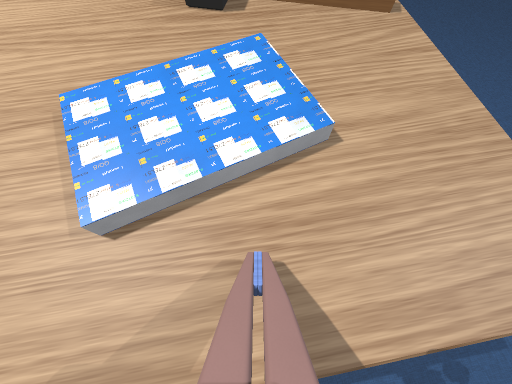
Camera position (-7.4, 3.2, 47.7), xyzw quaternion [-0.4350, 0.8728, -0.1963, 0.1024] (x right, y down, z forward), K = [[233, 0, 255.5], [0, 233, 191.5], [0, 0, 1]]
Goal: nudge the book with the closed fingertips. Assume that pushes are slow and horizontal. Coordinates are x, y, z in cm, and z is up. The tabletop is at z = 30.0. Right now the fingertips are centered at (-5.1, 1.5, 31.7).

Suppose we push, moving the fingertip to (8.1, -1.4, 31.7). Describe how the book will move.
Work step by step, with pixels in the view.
The push goes from (257, 256) to (195, 117).
In the view, it goes mostly up.
The center of mass is at (194, 117). Projected to the push's height, it's at (192, 112).
The push's line passes through the center of mass.
Pushing up, through the center of mass, slides it with almost no turn.
Answer: It slides along with almost no turn.
